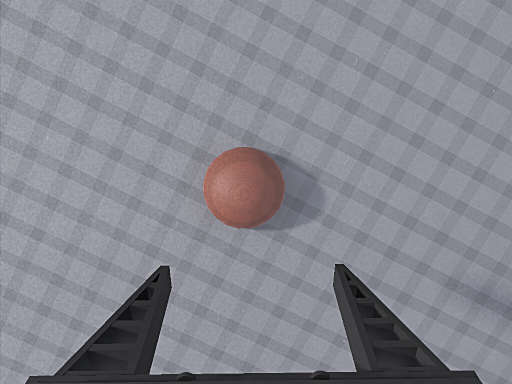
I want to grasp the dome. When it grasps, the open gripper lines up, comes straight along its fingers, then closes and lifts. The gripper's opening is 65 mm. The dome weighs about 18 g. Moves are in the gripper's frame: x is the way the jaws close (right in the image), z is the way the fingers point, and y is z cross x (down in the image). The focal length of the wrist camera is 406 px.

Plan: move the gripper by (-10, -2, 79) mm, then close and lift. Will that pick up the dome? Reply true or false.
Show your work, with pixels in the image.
Open fingertips: (177, 189) and (290, 189)
Their height above the table: 8 mm
Way in: clear.
The fingers overlap it by 16 mm from their tips.
Width at the pads: 45 mm
Once gripped, the pads press on it about 20° from head-on.
Weight: about 18 g
Center of mass: (243, 190)
The pads can hold that.
Answer: true

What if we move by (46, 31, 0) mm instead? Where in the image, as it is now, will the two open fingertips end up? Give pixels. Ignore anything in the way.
(283, 335) and (433, 333)

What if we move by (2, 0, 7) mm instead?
(178, 265) and (335, 264)

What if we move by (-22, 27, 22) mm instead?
(136, 295) and (274, 294)

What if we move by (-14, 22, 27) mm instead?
(156, 280) and (291, 279)

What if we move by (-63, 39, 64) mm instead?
(87, 265) and (199, 264)

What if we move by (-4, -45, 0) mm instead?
(146, 172) and (332, 171)

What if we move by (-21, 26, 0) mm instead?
(126, 326) and (280, 324)

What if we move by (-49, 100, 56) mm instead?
(122, 353) and (226, 351)
